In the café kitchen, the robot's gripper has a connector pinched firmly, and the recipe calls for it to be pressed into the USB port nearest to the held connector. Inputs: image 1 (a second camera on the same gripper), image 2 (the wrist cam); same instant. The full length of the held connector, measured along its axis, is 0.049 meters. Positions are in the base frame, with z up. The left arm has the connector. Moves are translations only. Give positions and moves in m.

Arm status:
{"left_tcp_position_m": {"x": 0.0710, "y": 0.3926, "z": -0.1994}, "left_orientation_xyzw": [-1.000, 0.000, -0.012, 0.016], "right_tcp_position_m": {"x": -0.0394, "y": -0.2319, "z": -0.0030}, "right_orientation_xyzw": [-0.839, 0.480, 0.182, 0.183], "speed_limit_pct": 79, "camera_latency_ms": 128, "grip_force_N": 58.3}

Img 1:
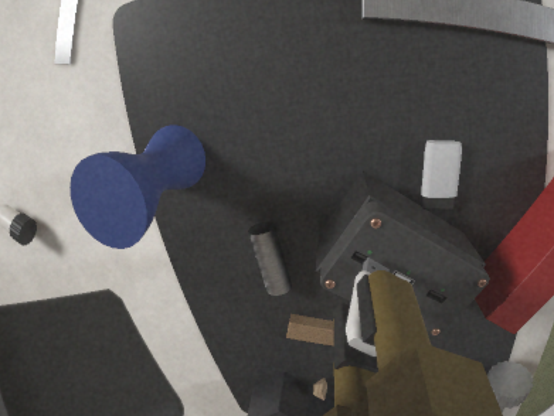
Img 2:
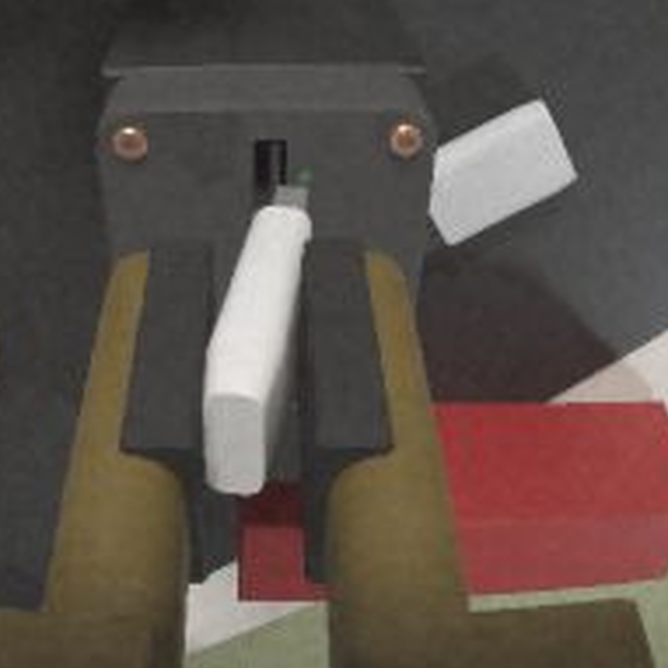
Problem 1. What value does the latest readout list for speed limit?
79%
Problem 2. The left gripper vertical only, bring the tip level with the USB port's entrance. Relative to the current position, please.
{"x": 0.0000, "y": 0.0000, "z": -0.0059}
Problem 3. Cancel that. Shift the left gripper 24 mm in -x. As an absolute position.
{"x": 0.0470, "y": 0.3926, "z": -0.1994}
